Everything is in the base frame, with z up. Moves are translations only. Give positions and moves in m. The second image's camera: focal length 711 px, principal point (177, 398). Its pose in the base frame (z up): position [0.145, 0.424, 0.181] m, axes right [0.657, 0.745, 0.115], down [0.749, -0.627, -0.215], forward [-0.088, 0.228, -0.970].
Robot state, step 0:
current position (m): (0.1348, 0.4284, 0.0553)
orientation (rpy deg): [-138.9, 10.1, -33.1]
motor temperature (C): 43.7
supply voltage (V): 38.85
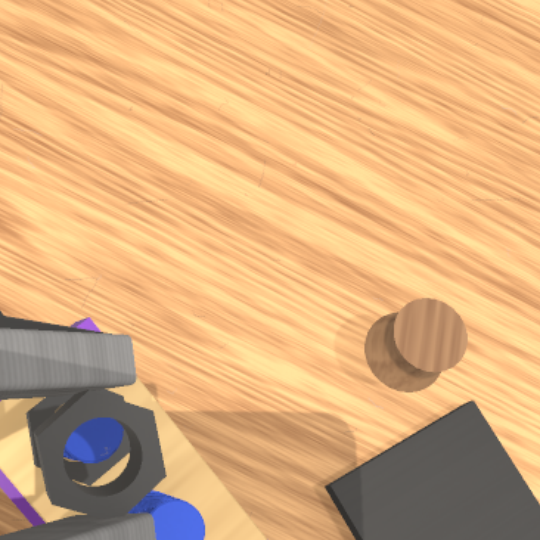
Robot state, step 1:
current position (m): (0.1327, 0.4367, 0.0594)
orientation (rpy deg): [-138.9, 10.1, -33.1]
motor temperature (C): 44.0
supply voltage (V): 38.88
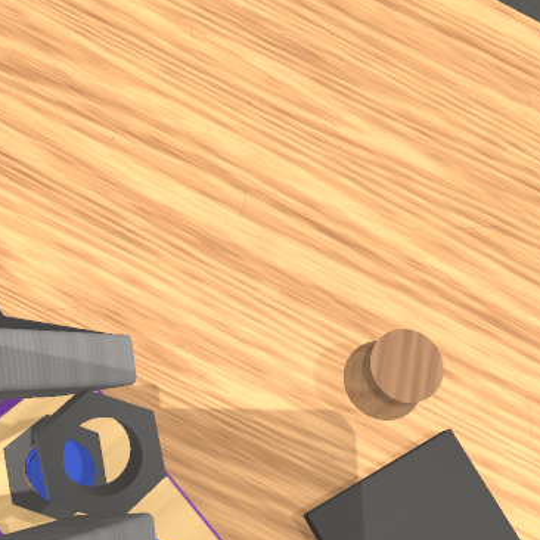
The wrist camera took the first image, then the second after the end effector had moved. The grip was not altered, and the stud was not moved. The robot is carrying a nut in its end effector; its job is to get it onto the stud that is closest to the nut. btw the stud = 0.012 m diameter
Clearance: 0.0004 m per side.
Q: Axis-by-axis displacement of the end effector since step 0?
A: (-0.0021, 0.0083, 0.0041)
